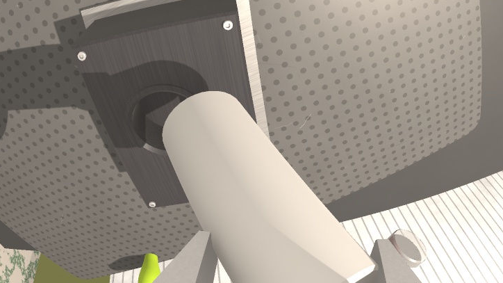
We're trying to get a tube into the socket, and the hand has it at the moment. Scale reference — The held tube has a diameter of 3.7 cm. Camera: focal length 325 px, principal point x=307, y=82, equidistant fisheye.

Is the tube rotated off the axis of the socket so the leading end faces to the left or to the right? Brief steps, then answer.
Leading end at x=204, y=128
50 mm back along its center line: x=263, y=221
If it were straight, that would be at x=207, y=228
The difference has a component of 56.7 px to the right
At about 3.16 px/mm, that's 56.7 / 3.16 = 17.9 mm
Its back end leans asin(17.9 / 50) = 21° that way, so its leading end points to the left
Answer: Left

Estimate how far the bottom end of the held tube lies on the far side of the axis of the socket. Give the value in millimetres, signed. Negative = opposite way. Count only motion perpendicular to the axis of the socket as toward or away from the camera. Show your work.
Leading end at x=204, y=128, socket at x=166, y=125
Gap along the axis ≈ 28.8 mm
Pushed straight in, it lands at x=205, y=92
Its miss has a component of 37.0 px nearer to the camera
Scale that way ≈ 1.64 px/mm
Offset = 37.0 / 1.64 = 22.6 mm
Answer: -22.6

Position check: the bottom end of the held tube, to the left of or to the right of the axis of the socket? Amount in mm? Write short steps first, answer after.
Leading end at x=204, y=128, socket at x=166, y=125
Gap along the axis ≈ 28.8 mm
Pushed straight in, it lands at x=205, y=92
Its miss has a component of 34.9 px to the right
Scale that way ≈ 1.95 px/mm
Offset = 34.9 / 1.95 = 17.9 mm
Answer: Right, 17.9 mm

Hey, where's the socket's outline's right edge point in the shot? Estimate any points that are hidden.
x=202, y=129

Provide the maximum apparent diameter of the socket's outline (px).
72 px

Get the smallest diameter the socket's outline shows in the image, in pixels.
58 px

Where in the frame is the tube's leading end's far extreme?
x=200, y=161

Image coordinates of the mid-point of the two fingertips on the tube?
x=293, y=251

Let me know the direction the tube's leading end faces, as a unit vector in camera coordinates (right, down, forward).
[-0.57, -0.50, 0.65]

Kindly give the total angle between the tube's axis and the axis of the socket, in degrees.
21°
